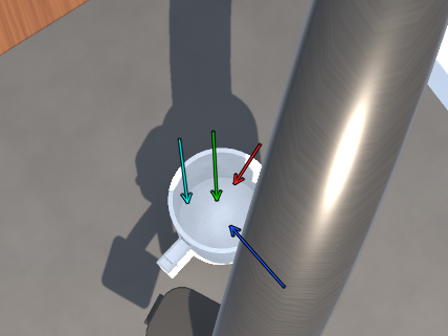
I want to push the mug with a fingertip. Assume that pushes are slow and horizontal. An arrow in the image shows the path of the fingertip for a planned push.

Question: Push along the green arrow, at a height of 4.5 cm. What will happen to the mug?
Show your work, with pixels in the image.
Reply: The push goes from [213, 131] to [216, 199].
In the image, it goes mostly down.
The center of mass is at [216, 216].
The push's line passes through the center of mass.
Pushing down, through the center of mass, slides it with almost no turn.
Answer: It slides along with almost no turn.
